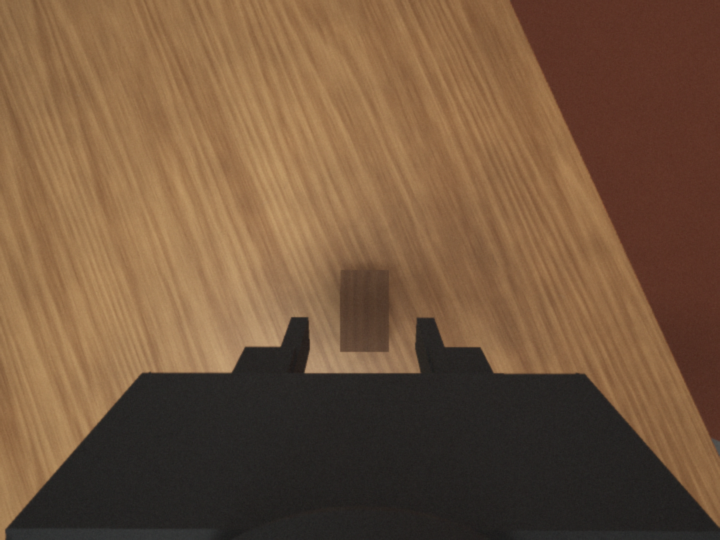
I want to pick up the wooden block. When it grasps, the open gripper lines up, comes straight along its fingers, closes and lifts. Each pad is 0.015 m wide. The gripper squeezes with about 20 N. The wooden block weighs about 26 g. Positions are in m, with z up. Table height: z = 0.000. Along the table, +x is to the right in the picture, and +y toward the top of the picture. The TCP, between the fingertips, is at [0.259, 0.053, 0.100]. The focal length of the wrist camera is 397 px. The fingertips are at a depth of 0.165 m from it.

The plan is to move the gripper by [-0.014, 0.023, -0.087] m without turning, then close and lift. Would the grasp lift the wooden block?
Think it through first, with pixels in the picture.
Open fingertips: [306, 283] and [375, 283]
Their height above the table: 0.012 m
Way in: a finger hits the wooden block at [386, 308].
Answer: No.

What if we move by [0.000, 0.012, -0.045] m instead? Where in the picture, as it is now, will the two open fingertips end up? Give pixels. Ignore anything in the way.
[321, 302] and [403, 302]

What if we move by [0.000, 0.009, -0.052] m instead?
[322, 308] and [402, 308]
